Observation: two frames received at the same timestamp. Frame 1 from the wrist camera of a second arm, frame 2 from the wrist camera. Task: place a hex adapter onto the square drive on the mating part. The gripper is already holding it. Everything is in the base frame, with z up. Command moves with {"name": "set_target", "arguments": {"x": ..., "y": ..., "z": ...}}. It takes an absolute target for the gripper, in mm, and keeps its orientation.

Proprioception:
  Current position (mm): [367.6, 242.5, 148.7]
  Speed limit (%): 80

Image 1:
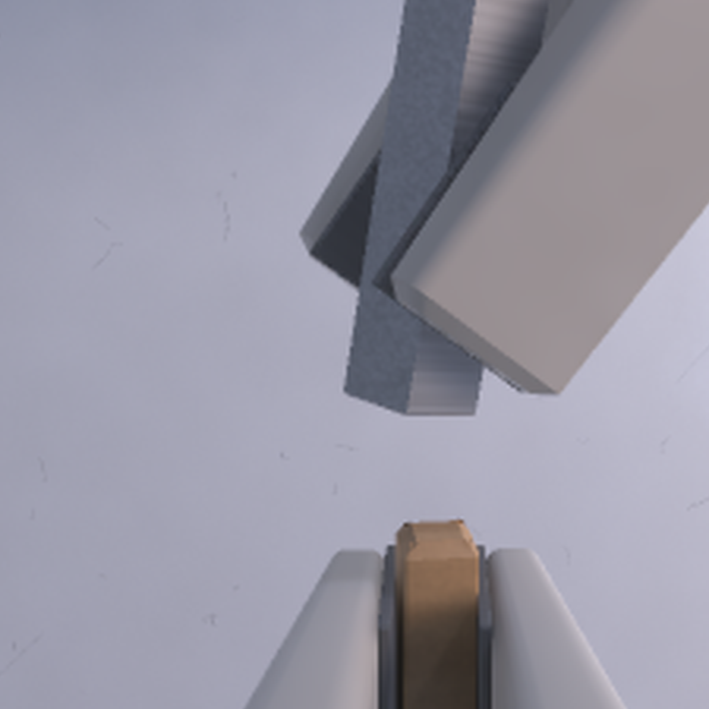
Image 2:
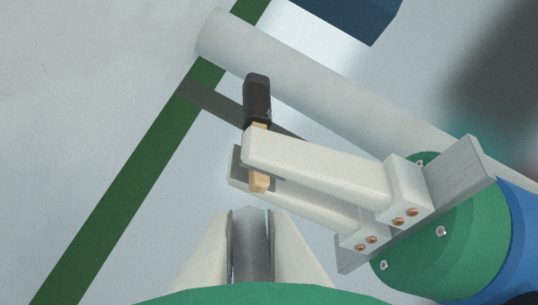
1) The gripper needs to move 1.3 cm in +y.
{"name": "set_target", "arguments": {"x": 367.6, "y": 255.5, "z": 148.7}}
